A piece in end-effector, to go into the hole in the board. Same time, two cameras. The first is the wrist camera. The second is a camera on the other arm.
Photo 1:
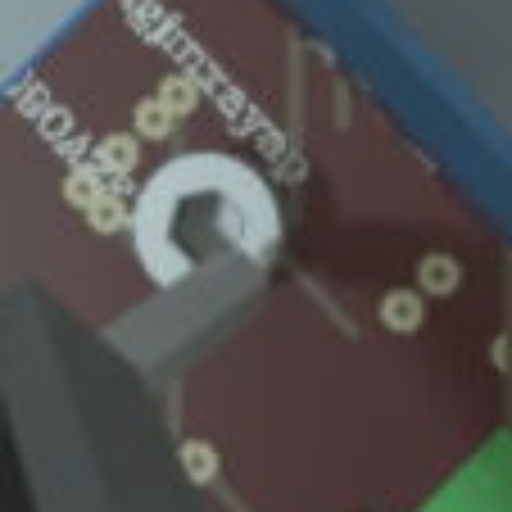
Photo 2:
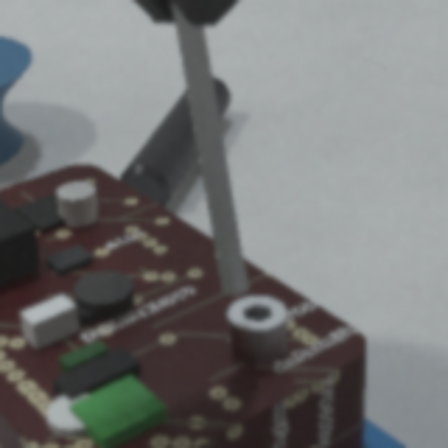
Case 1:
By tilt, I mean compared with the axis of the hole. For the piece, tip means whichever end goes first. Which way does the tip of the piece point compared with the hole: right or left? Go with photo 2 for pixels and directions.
Right
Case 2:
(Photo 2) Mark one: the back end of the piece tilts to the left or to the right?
left
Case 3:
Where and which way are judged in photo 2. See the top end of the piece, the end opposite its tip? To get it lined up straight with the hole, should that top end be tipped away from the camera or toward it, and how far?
Toward the camera, 11 degrees.
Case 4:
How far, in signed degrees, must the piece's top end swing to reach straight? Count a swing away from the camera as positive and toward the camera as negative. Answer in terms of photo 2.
-11°
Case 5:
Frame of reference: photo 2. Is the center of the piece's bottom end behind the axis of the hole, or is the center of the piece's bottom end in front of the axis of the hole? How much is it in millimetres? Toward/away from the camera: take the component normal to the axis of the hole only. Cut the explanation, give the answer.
In front, 1.6 mm
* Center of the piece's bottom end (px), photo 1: (236,284)
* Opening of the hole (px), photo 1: (206,228)
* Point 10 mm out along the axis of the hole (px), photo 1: (179,237)
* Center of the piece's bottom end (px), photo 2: (235,290)
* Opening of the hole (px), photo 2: (257,312)
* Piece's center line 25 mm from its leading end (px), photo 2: (199,80)
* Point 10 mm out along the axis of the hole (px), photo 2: (255,240)
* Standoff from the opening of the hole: 4.3 mm
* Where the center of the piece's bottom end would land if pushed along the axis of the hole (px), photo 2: (236,321)
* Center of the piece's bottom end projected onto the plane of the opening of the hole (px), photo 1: (246,279)
